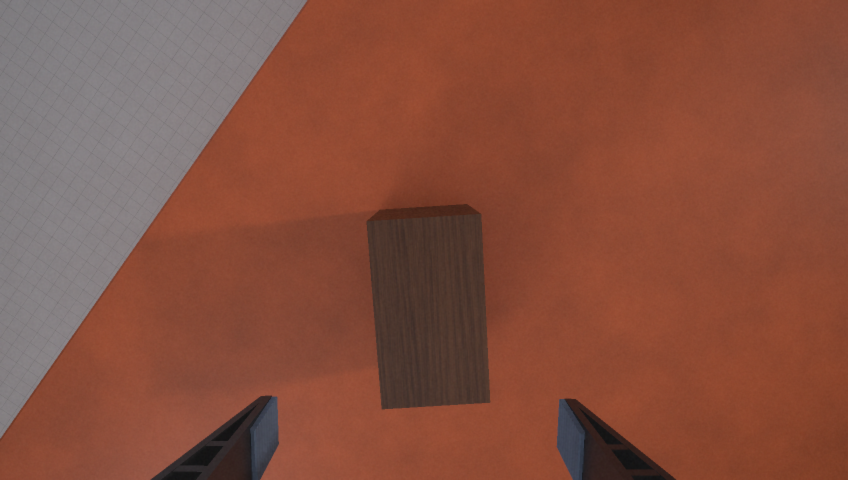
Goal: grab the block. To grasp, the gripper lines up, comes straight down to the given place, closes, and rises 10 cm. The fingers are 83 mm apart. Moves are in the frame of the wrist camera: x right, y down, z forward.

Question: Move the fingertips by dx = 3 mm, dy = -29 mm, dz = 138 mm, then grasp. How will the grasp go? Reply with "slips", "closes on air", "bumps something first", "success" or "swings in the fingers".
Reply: success

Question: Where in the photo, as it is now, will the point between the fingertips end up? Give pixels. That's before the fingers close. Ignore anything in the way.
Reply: [426, 283]

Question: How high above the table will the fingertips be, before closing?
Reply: 35 mm
